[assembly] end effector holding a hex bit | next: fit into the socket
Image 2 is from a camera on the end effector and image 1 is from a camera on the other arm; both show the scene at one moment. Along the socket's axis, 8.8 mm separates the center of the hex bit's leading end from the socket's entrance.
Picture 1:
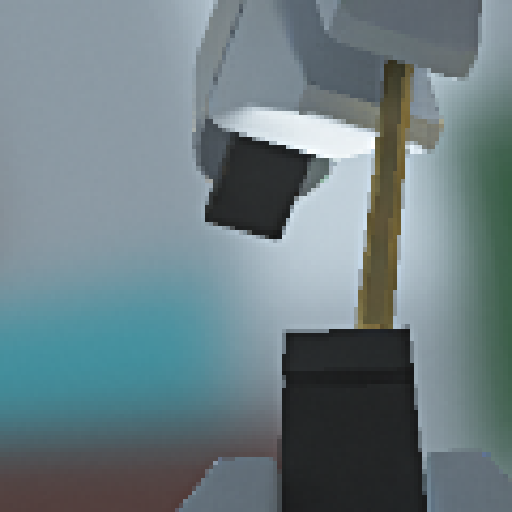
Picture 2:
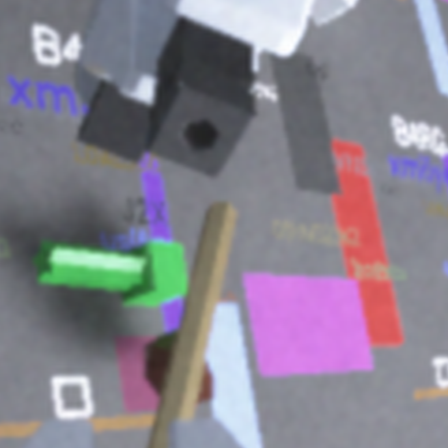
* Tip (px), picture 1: (373, 336)
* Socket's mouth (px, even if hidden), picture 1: (347, 368)
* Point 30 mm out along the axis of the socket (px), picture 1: (341, 172)
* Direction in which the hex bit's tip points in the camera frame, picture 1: [-0.04, 0.65, -0.76]
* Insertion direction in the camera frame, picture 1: [0.08, 0.58, -0.81]
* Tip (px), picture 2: (222, 210)
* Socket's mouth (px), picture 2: (199, 135)
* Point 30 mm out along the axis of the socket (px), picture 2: (187, 319)
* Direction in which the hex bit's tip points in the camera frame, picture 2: [0.18, -0.67, 0.72]
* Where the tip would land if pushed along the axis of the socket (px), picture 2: (223, 163)
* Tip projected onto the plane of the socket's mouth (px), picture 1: (377, 403)

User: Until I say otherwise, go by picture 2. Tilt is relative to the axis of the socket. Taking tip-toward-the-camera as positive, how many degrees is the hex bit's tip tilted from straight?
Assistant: 4 degrees

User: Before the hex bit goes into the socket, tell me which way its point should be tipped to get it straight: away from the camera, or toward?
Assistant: Away

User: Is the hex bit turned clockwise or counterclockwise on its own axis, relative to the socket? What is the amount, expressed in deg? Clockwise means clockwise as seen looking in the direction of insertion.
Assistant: Can't tell exactly from this view: somewhere between 13° clockwise and 16° counterclockwise. A closer look or another angle would help.

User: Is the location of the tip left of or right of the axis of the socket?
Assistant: Right

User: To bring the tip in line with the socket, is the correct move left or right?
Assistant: Left

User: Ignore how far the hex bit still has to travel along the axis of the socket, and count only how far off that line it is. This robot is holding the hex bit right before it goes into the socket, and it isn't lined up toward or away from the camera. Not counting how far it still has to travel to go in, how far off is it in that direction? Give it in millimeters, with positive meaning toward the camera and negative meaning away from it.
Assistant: -3.9 mm

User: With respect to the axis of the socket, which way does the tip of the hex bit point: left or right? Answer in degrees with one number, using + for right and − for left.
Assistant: 7

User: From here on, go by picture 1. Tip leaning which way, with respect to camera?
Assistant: Away from the camera.

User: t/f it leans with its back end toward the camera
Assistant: true
